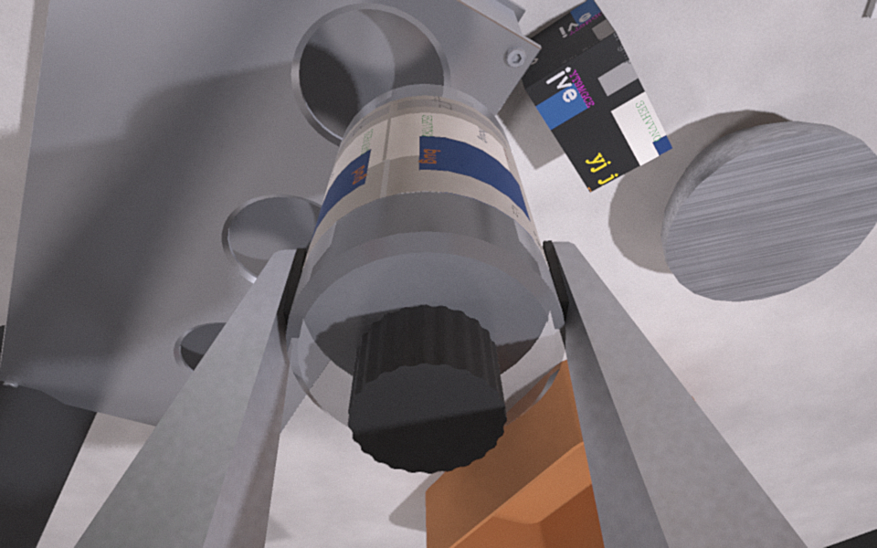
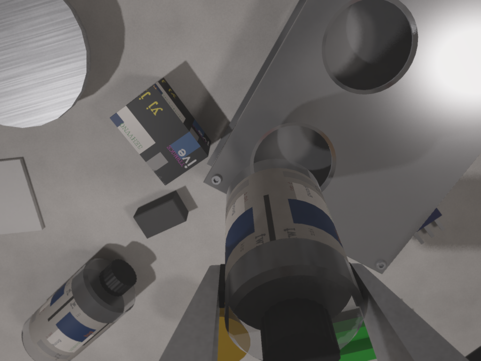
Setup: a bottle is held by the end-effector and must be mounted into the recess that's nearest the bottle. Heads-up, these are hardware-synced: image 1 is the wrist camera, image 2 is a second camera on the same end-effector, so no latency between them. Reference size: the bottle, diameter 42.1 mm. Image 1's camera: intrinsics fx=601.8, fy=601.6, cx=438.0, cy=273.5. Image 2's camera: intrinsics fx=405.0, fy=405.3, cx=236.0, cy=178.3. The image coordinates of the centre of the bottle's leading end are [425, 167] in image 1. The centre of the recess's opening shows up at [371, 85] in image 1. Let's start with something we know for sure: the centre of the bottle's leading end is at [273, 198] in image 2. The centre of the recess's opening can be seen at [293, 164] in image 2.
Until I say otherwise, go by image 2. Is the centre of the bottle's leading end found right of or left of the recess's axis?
left

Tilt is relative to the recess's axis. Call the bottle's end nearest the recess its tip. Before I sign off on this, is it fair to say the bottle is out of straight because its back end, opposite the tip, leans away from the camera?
Yes

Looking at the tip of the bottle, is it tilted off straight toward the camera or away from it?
Toward
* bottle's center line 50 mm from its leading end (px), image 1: [426, 285]
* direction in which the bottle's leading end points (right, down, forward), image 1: [-0.02, -0.56, 0.83]
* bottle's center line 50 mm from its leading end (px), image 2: [287, 277]
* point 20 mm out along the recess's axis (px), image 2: [298, 177]
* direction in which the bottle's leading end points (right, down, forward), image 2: [-0.02, -0.49, 0.87]
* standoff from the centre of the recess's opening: 46.4 mm
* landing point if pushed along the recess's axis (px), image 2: [265, 164]
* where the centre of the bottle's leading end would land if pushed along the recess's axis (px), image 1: [422, 85]
